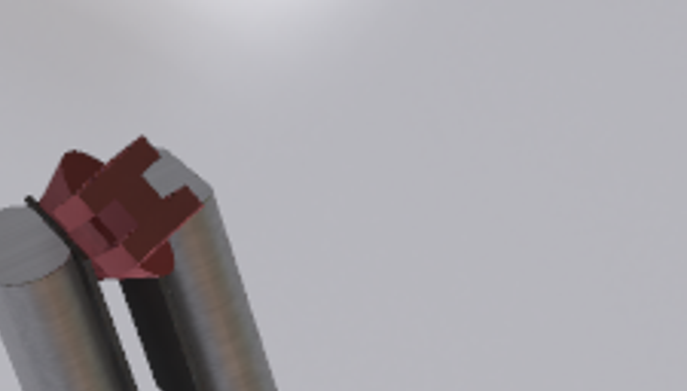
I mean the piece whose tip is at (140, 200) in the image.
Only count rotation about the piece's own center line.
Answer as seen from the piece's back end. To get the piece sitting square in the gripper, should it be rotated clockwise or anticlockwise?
Anticlockwise

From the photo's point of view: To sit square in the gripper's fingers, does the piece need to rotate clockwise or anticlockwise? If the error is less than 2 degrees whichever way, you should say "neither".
Clockwise
